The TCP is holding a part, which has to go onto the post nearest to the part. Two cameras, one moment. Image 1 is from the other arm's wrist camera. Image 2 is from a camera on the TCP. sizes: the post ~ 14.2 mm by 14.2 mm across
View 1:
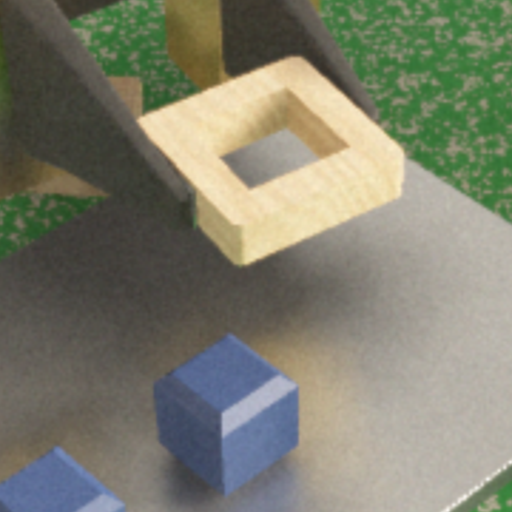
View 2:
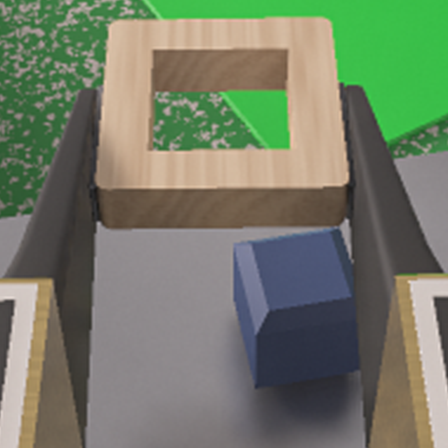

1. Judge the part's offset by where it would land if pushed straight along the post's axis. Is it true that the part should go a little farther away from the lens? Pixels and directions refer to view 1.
No
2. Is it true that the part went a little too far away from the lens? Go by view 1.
Yes
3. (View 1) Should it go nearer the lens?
Yes
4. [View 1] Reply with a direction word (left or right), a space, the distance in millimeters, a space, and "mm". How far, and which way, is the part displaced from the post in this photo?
right 7 mm
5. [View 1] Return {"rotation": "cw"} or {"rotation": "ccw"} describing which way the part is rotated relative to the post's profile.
{"rotation": "cw"}
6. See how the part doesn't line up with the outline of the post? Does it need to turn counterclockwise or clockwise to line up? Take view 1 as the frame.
counterclockwise
